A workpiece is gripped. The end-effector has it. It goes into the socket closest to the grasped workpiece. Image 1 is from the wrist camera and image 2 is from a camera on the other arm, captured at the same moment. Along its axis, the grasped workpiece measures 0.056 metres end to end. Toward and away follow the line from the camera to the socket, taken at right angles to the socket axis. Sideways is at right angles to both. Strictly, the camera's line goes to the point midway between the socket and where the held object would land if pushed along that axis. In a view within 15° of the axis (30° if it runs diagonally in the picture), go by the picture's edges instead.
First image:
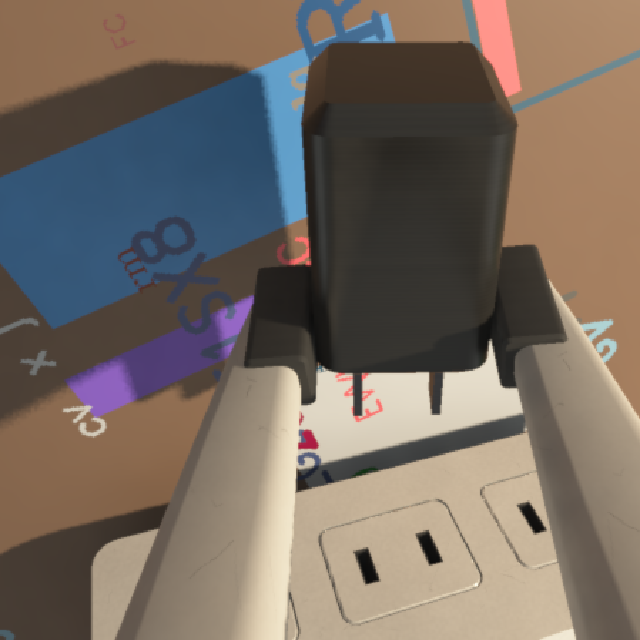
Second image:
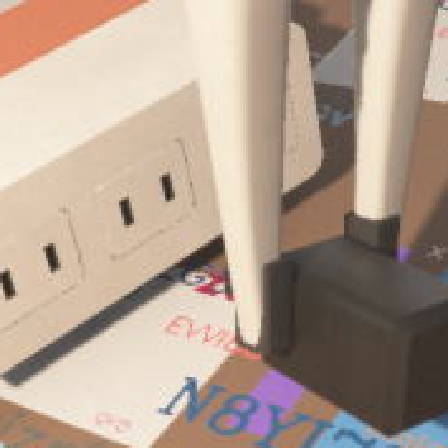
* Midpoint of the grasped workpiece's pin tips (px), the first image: [396, 403]
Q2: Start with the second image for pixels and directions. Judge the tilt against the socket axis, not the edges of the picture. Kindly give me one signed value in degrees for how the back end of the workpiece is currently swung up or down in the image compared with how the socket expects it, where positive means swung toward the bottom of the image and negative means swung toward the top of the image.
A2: -2°
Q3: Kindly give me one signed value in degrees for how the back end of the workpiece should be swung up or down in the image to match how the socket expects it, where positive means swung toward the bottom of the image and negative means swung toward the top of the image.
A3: +2°
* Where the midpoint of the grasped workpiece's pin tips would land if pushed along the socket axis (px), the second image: [147, 212]
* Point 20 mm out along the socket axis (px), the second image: [199, 229]
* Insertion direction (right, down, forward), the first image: [0.01, 0.82, 0.57]
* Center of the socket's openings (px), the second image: [147, 200]
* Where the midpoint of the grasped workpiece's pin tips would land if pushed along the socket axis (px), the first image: [396, 542]
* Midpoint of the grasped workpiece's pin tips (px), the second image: [248, 269]
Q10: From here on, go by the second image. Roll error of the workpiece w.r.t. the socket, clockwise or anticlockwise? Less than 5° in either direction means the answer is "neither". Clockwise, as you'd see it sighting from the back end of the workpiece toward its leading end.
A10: Clockwise
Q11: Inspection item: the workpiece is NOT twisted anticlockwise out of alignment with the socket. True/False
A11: True
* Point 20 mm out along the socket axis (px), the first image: [398, 486]
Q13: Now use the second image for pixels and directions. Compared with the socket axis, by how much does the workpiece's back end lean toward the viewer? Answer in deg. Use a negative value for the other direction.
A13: 2
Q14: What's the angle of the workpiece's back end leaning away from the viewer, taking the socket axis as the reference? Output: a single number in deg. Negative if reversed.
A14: -2
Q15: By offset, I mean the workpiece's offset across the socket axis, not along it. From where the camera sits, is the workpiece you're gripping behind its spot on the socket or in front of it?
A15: Behind
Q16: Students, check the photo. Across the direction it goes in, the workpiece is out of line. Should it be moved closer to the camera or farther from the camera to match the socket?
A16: Closer
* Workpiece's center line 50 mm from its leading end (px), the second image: [415, 357]
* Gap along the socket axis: 0.0369 m
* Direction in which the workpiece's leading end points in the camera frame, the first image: [0.00, 0.79, 0.61]
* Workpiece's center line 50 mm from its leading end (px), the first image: [404, 118]
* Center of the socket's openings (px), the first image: [398, 556]
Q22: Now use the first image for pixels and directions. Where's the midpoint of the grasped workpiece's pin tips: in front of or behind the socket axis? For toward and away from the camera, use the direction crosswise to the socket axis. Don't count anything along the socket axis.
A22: Behind
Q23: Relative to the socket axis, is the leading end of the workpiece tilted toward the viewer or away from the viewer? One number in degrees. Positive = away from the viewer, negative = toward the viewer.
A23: 3
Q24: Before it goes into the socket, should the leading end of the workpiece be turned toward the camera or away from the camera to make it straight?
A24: toward
